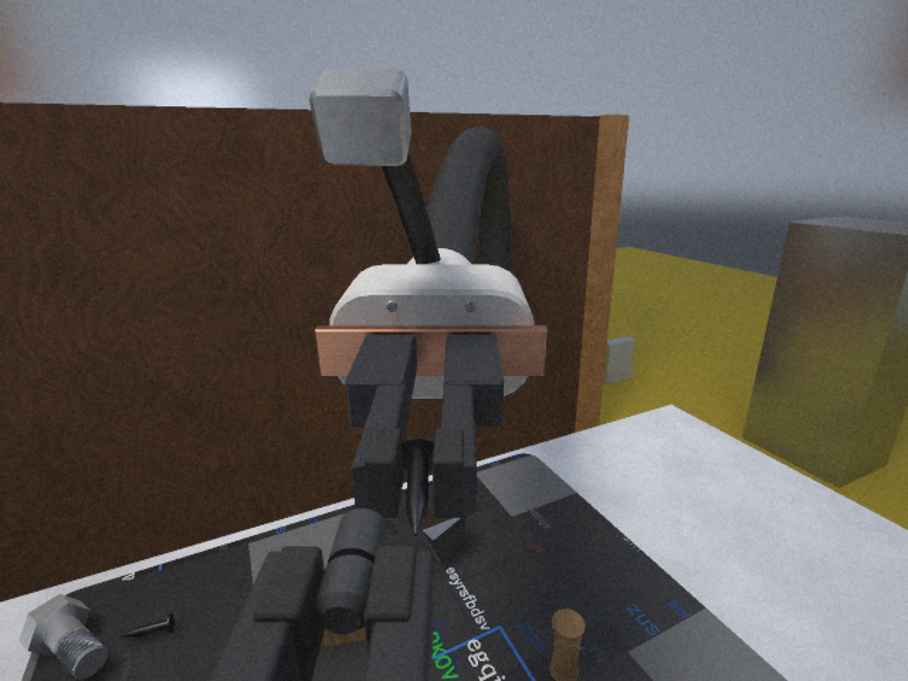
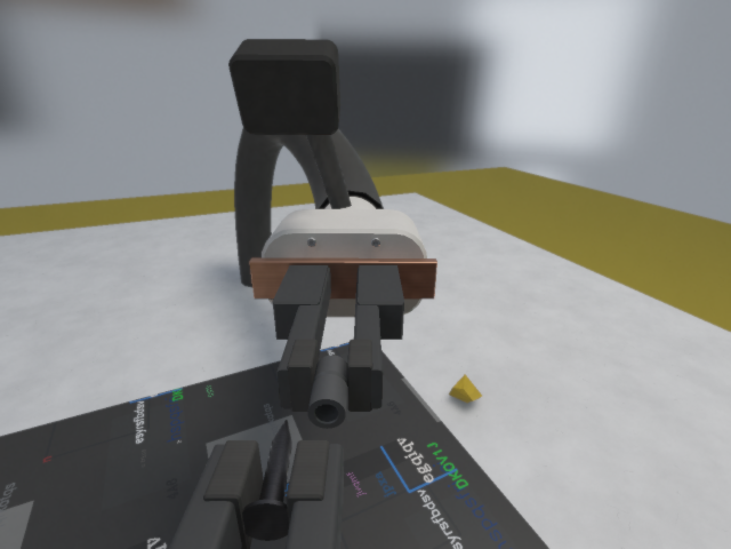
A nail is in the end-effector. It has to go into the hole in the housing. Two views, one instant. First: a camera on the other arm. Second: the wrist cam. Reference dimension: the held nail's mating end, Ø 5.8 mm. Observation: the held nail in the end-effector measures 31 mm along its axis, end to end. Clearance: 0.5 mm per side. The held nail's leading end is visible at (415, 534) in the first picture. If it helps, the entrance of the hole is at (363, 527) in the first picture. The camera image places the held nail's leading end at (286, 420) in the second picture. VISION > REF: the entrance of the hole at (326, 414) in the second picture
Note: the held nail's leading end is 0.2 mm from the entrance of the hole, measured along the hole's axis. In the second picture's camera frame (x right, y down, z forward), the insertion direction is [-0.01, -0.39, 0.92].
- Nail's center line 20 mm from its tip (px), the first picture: (417, 479)
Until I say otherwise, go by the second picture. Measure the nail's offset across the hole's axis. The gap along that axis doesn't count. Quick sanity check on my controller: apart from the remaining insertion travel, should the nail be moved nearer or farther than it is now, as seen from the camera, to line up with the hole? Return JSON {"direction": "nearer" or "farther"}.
{"direction": "nearer"}
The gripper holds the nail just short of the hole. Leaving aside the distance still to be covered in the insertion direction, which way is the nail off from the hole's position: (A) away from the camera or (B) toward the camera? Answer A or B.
A
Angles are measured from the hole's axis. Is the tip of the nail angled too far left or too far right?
Too far left
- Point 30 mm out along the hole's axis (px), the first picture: (381, 450)
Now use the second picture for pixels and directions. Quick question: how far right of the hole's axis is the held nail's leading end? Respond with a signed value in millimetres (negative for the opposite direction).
-11.5
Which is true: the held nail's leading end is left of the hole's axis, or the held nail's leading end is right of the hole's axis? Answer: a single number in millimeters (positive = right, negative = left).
-11.5
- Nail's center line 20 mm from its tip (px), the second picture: (275, 478)
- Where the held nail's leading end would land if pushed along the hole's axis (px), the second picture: (286, 420)
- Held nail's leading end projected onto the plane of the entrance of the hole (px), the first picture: (415, 535)
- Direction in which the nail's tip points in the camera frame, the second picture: [-0.05, -0.39, 0.92]
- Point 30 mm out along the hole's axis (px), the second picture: (314, 508)
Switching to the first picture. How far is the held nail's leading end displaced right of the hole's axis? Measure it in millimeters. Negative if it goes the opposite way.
12.5
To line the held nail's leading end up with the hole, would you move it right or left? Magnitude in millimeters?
12.5 mm left
